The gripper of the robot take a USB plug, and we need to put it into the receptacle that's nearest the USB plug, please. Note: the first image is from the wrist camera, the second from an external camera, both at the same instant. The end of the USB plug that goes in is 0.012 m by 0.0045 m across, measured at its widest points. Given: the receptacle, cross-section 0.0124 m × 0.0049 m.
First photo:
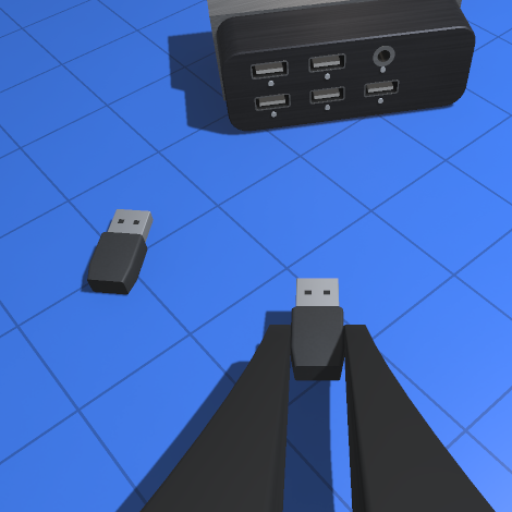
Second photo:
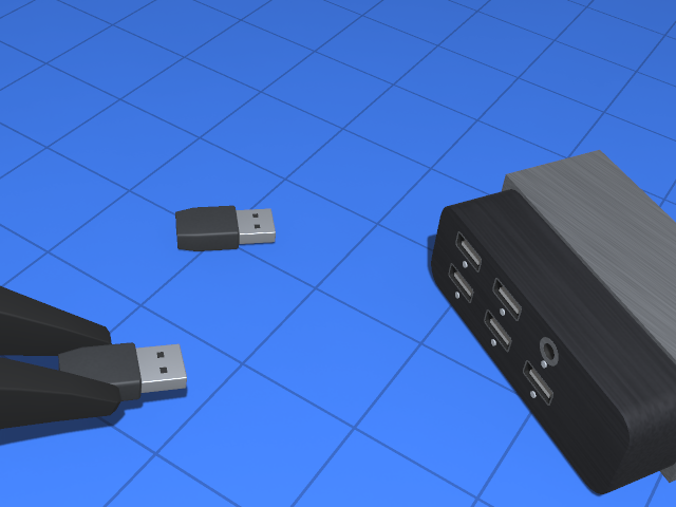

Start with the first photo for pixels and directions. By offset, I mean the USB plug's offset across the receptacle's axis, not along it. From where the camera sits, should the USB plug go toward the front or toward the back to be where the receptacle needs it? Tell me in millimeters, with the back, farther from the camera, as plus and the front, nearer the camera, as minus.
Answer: +2.7 mm
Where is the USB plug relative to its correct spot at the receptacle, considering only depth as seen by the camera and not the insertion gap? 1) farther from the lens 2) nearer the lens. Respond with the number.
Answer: 2
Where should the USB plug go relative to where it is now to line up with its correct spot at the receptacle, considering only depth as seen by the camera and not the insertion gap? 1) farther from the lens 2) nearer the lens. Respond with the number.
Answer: 1
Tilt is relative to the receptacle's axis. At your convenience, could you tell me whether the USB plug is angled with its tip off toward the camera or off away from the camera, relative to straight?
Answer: Away
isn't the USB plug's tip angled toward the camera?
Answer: no
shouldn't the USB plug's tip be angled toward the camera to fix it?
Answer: yes
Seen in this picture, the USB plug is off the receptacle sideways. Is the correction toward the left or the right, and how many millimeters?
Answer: Toward the left, 1.8 mm
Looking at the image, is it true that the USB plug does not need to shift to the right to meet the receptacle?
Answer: Yes
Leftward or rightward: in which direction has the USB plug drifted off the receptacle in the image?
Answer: Rightward
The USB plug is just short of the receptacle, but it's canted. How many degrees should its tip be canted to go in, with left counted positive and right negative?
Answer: +9°
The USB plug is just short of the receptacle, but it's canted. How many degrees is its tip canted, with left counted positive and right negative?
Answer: -9°
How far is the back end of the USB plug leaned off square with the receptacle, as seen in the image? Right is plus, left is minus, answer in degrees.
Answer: -9°
